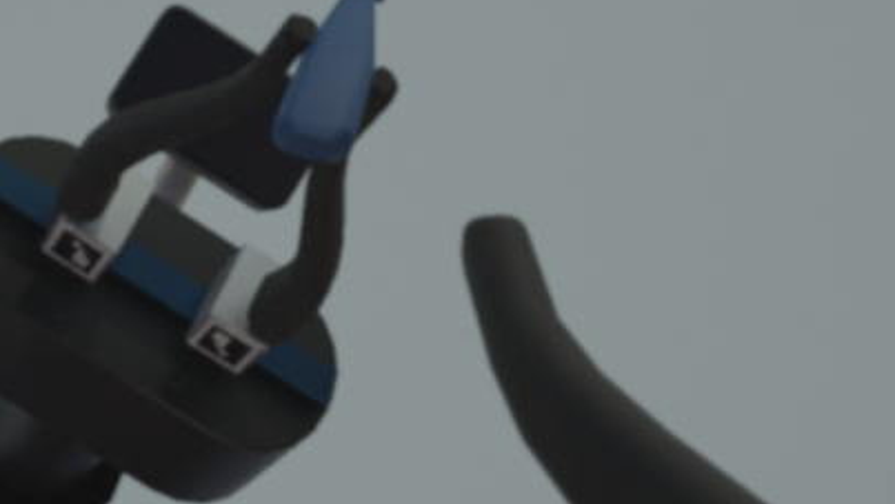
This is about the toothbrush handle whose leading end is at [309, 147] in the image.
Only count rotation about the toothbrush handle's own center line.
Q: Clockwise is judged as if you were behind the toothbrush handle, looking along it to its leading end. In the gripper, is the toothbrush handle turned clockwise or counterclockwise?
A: Clockwise
